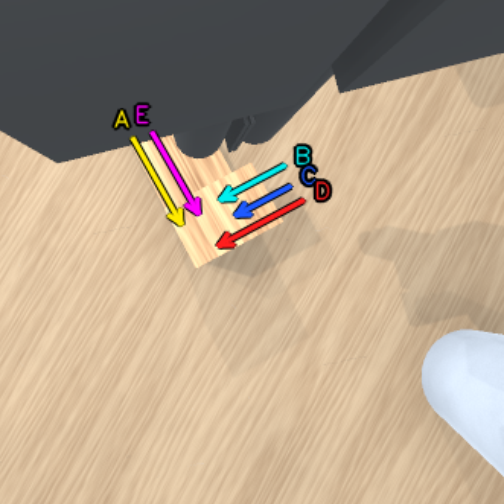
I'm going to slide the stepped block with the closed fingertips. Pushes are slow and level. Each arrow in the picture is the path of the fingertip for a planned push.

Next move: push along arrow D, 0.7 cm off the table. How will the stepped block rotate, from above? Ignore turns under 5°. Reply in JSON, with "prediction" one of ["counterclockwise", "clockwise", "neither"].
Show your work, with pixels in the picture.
The push goes from (302, 200) to (219, 245).
In the picture, it goes mostly left.
The center of mass is at (208, 203).
The push's line passes below the center of mass.
Pushing left, below the center of mass, turns it clockwise.
Answer: {"prediction": "clockwise"}
